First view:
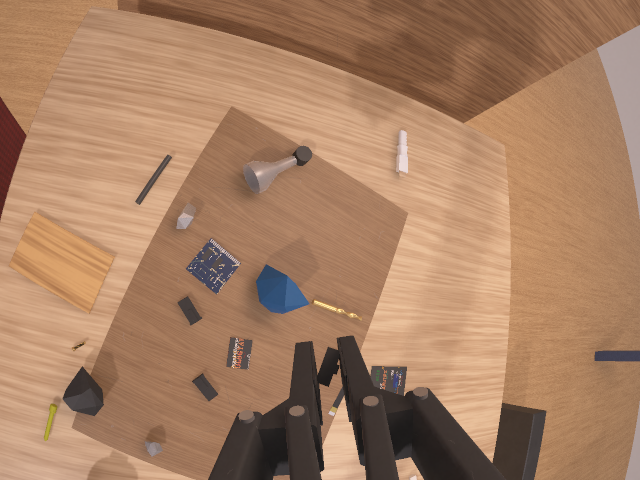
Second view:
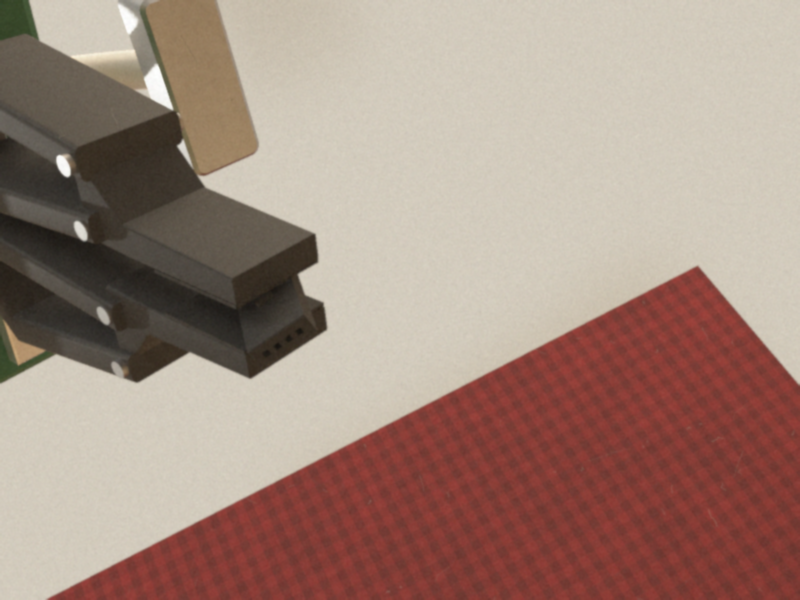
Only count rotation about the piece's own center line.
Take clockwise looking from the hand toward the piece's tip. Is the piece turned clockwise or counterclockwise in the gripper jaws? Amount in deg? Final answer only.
Clockwise, 27 deg
